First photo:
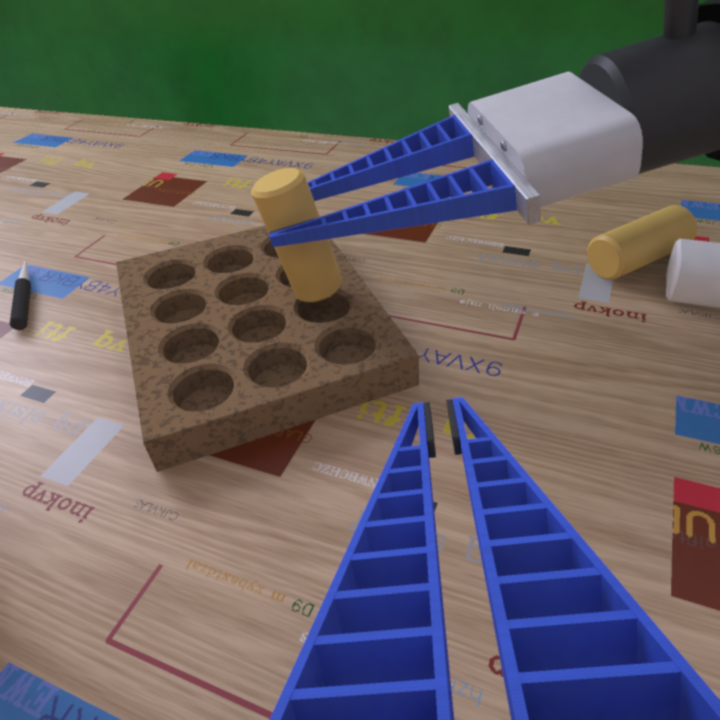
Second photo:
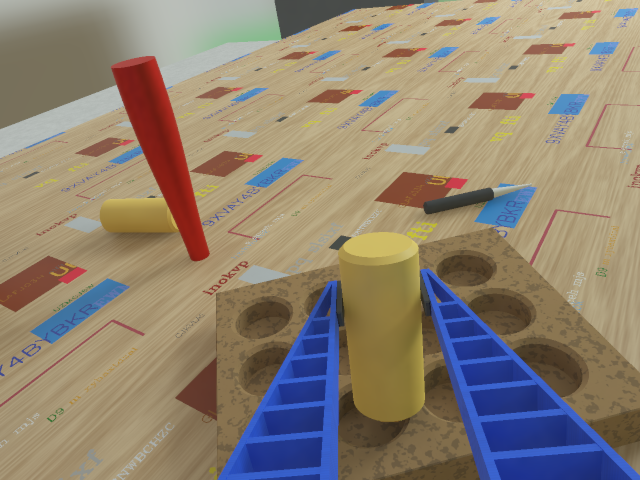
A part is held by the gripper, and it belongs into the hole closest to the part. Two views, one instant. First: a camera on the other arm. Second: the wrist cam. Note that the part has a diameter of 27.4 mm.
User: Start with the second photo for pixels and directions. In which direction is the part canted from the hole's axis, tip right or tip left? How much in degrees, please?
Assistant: Left, 3°
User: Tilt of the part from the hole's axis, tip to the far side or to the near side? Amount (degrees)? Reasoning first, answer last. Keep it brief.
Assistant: If it were straight, the part would be seen about 39° from end-on
It's seen about 51° from end-on
Its rear end leans 51 - 39 = 12° to the far side, so its tip points to the near side
Final answer: Near side, 12°
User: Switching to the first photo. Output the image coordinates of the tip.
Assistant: (319,289)
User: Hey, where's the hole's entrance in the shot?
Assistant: (323,304)
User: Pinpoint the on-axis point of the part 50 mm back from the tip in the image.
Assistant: (287,208)
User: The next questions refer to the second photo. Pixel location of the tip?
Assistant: (389,401)
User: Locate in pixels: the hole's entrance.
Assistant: (368,411)
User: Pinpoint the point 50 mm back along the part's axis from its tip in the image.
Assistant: (380,285)
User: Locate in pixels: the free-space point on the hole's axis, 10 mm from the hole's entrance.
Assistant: (365,394)
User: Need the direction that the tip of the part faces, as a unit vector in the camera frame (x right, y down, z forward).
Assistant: [0.11, 0.93, 0.35]
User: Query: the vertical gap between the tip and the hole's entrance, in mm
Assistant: 4.5 mm
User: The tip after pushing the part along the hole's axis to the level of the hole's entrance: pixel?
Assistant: (389,408)
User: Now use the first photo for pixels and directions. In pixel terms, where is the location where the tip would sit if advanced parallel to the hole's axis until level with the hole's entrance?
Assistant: (320,295)
